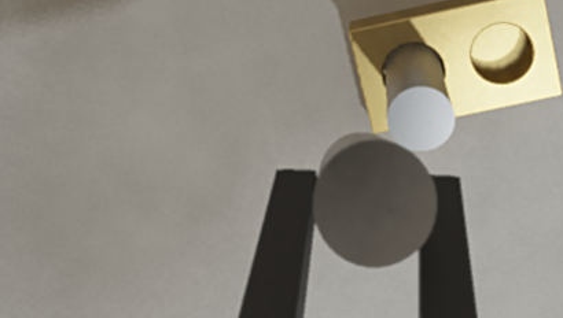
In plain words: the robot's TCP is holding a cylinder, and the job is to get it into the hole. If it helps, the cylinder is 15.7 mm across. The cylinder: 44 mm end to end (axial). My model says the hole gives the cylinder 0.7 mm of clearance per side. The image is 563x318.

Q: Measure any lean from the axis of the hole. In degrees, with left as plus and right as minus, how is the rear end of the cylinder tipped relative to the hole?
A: -8.7°

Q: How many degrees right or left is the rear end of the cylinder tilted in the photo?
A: 8.7° right.

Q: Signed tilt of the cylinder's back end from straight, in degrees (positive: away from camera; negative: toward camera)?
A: -19.3°

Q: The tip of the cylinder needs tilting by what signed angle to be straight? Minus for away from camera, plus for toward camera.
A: +19.3°

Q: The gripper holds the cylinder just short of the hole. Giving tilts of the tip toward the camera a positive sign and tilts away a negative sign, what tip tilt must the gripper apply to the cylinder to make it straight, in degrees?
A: +19.3°

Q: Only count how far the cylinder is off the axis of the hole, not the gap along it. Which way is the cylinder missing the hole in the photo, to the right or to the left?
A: It's missing it to the left.

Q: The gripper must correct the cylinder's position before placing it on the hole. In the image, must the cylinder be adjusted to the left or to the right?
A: To the right
